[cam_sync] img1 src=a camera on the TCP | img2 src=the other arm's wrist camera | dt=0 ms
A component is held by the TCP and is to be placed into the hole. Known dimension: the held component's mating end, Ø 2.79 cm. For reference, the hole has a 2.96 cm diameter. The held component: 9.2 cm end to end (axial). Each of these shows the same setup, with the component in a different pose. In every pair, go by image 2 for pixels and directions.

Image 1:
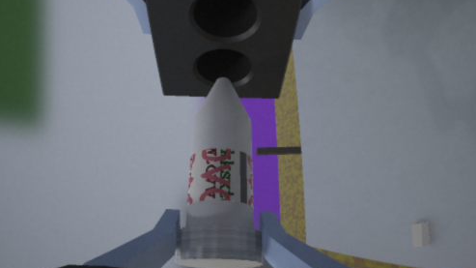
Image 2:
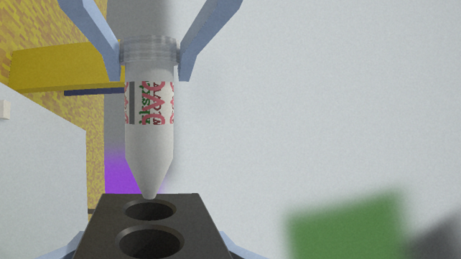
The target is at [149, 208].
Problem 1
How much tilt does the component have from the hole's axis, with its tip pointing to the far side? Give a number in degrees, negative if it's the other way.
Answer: 0
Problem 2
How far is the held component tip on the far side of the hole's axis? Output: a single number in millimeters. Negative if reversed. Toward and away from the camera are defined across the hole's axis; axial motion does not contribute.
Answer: 0
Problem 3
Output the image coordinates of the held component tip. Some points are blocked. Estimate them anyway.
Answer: [149, 197]
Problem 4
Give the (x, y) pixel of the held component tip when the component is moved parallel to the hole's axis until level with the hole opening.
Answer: [149, 208]

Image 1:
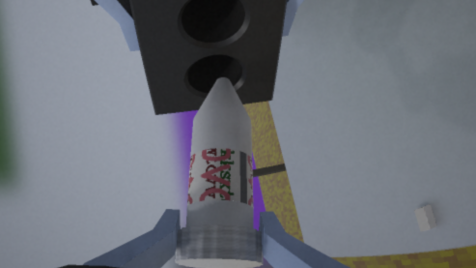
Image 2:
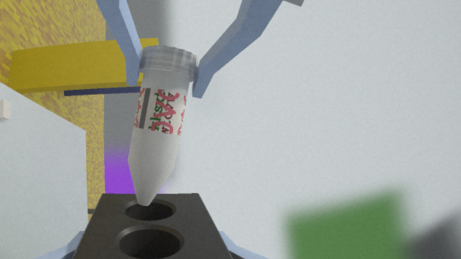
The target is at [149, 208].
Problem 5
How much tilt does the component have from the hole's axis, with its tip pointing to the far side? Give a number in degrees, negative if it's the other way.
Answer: -5
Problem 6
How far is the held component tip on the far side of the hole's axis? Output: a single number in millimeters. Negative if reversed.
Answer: 0
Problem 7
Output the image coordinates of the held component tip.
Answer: [143, 203]
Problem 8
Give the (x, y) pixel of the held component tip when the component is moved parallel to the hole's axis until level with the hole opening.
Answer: [143, 208]

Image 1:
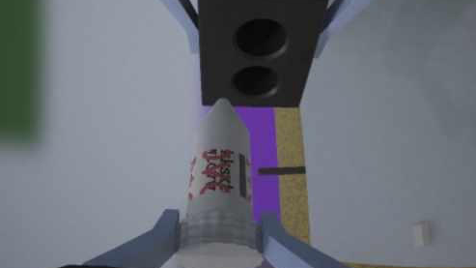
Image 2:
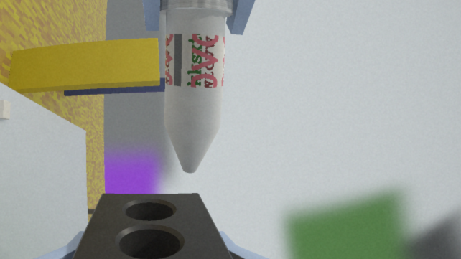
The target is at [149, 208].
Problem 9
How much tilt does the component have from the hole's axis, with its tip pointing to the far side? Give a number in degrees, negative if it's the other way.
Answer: +10
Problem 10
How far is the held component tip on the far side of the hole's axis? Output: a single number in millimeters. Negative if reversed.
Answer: -15
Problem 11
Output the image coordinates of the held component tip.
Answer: [189, 170]
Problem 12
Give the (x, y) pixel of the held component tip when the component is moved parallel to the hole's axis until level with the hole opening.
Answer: [187, 220]

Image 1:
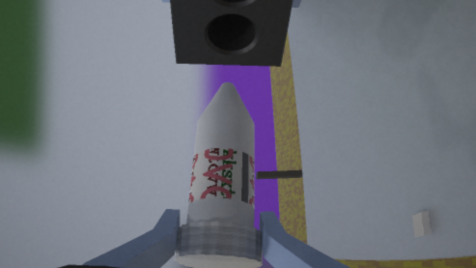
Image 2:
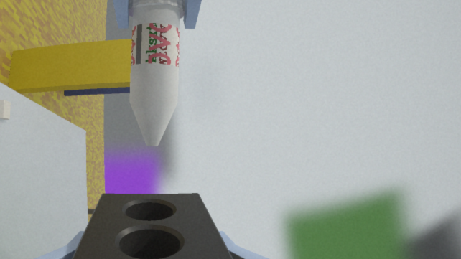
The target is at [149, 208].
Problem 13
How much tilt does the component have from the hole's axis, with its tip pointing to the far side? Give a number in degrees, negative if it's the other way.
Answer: -1
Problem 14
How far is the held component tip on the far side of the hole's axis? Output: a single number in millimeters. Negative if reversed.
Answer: +2
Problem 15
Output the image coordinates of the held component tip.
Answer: [152, 145]
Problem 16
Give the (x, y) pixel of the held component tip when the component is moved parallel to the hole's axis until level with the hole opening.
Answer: [152, 207]
